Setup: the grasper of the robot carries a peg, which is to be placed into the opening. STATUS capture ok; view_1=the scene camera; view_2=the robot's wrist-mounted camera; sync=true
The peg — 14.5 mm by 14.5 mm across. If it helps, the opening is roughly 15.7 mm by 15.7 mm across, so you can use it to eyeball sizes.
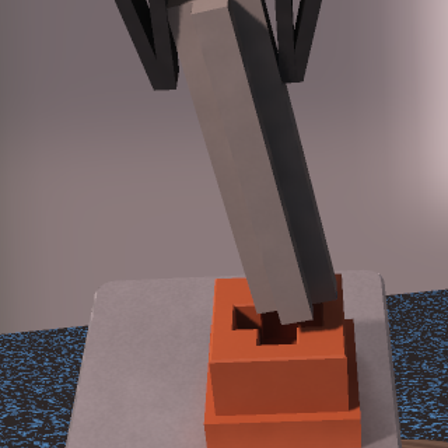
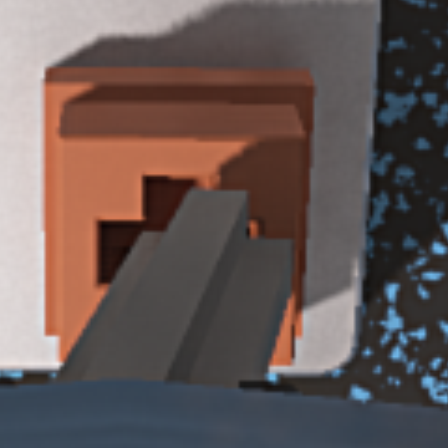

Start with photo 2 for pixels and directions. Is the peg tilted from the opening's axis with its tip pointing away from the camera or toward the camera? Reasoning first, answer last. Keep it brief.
Tip at (217, 262)
30 mm back along its center line: (170, 368)
If it were straight, that would be at (232, 384)
The difference has a component of 20.1 px toward the camera
At about 11.36 px/mm, that's 20.1 / 11.36 = 1.8 mm
Its back end leans asin(1.8 / 30) = 3° that way, so its tip points away from the camera
Answer: Away

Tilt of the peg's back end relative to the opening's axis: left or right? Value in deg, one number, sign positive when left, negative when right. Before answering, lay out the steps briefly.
Tip at (217, 262)
30 mm back along its center line: (170, 368)
If it were straight, that would be at (232, 384)
The difference has a component of 60.8 px left
At about 12.37 px/mm, that's 60.8 / 12.37 = 4.9 mm
Its back end leans asin(4.9 / 30) = 9° that way, so its tip points right
Answer: 9

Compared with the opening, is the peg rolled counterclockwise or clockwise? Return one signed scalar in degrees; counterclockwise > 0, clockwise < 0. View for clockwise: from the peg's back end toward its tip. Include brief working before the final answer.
Across its tip, its midline runs from (142, 258) to (292, 267)
Matched to the opening, that would run from (142, 258) to (292, 267)
So it's rolled about 0°
Answer: 0

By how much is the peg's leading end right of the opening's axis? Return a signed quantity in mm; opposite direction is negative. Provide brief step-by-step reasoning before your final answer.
Tip at (217, 262), opening at (178, 254)
Gap along the axis ≈ 3.5 mm
Pushed straight in, it lands at (215, 251)
Its miss has a component of 37.3 px right
Scale that way ≈ 10.19 px/mm
Offset = 37.3 / 10.19 = 3.7 mm
Answer: 3.7
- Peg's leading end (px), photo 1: (297, 297)
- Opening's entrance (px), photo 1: (277, 315)
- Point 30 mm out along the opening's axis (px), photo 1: (267, 175)
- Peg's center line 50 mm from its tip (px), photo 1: (227, 46)
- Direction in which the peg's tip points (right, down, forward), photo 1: [0.26, 0.80, 0.54]
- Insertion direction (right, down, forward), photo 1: [0.09, 0.80, 0.59]
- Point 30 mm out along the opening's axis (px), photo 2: (186, 371)
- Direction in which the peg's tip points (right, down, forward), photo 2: [0.20, -0.34, 0.92]
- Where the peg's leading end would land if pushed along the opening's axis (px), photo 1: (297, 312)

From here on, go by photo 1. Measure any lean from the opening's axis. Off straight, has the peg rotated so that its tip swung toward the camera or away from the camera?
Toward the camera
